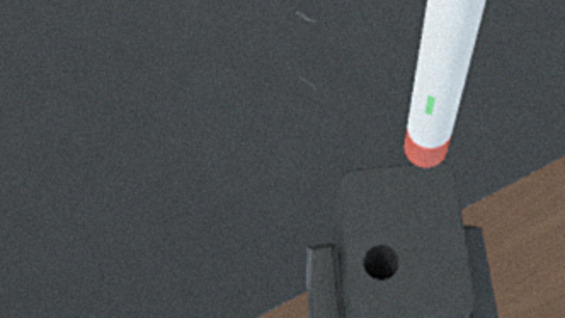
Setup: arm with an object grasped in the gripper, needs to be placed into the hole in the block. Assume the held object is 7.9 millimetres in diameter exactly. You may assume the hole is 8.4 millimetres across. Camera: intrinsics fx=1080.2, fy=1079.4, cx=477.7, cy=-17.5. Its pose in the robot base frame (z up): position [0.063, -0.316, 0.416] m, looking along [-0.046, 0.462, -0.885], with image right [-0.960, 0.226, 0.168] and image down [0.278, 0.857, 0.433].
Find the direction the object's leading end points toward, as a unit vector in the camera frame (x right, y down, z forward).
[-0.12, 0.49, 0.86]
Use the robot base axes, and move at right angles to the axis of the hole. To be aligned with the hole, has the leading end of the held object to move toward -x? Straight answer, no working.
no
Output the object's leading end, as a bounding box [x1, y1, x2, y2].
[409, 134, 441, 164]
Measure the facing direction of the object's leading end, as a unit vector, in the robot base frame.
[0.21, 0.80, -0.57]
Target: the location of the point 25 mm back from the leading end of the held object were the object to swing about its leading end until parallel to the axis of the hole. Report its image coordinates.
[442, 86]
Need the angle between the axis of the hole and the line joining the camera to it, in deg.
19.2
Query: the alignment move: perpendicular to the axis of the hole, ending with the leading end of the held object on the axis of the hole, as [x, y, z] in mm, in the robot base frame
[3.2, -0.6, 0.6]
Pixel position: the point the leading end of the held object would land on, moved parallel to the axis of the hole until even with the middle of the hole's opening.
[395, 258]
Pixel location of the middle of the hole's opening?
[381, 262]
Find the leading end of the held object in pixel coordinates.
[425, 149]
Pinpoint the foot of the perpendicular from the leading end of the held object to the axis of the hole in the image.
[408, 153]
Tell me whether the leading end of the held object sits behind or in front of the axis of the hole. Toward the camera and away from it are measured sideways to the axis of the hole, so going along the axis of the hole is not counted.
behind
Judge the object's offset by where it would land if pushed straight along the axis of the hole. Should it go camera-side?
Yes.
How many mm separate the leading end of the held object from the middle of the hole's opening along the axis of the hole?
61 mm
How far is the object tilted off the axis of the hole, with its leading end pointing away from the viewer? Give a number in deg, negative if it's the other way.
3.9
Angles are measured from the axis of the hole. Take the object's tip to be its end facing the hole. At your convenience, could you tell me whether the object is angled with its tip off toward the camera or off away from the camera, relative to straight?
Away
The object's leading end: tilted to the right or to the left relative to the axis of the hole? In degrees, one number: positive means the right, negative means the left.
1.4
